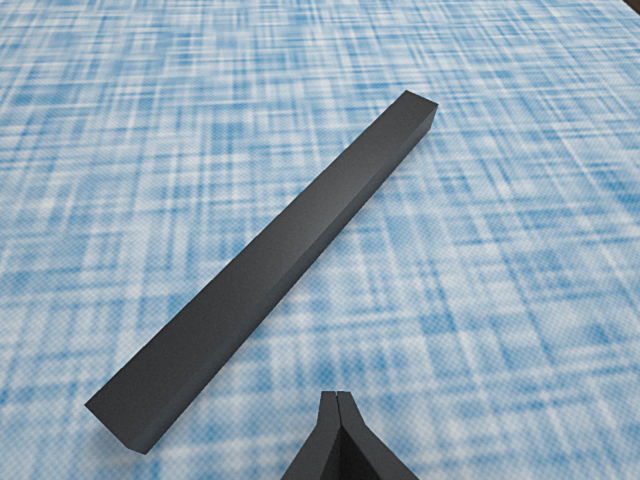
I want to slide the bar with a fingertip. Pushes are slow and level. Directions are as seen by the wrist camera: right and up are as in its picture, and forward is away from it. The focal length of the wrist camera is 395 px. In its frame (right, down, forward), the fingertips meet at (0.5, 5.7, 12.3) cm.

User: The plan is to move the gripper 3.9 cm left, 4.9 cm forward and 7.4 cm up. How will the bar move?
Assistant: It slides, and turns clockwise by about 25° (seen from above).

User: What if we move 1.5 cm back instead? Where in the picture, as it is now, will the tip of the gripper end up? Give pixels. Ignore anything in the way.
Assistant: (337, 446)

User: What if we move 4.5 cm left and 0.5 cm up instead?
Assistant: (191, 407)
